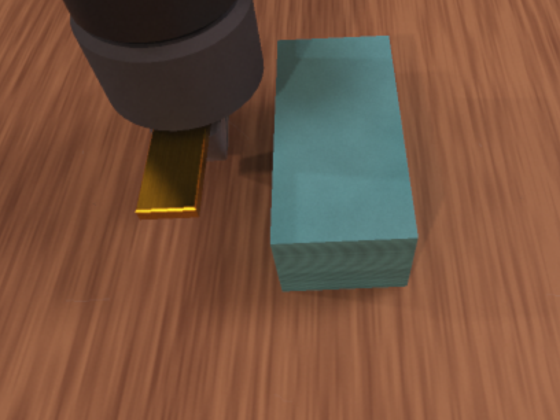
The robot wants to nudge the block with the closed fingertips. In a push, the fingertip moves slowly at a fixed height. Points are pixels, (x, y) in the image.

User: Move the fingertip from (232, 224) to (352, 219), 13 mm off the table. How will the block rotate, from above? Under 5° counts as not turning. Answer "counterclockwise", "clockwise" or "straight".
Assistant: counterclockwise
